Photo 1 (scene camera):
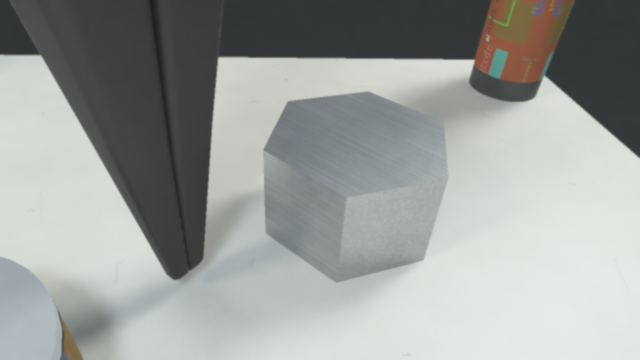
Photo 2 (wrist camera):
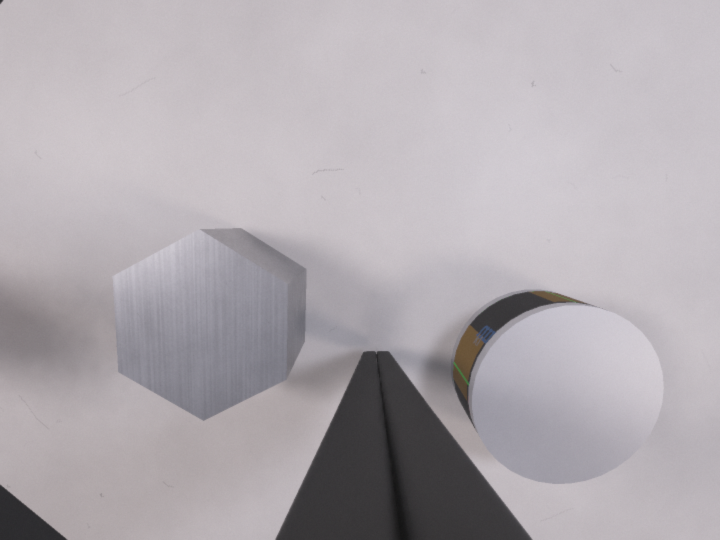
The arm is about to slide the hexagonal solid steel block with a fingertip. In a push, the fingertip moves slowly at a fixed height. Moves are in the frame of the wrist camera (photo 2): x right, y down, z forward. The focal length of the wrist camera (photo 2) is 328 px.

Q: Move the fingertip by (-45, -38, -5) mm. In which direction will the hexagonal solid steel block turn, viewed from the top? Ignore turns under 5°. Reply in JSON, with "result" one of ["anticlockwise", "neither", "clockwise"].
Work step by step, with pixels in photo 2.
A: The push goes from (376, 355) to (288, 283).
In photo 2, it goes mostly left.
The center of mass is at (224, 314). Projected to the push's height, it's at (235, 306).
The push's line passes above the center of mass.
Pushing left, above the center of mass, turns it counterclockwise.
Answer: {"result": "anticlockwise"}
